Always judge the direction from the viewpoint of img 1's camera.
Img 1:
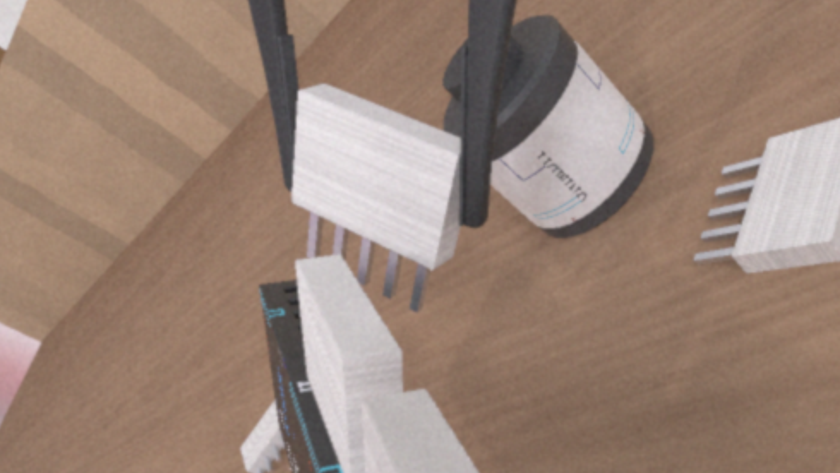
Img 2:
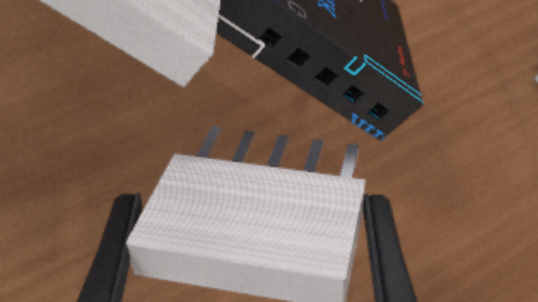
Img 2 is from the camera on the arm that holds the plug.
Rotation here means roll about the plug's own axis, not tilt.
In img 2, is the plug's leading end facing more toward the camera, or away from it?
away
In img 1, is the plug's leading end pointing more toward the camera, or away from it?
away
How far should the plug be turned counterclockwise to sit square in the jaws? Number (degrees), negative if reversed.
-2
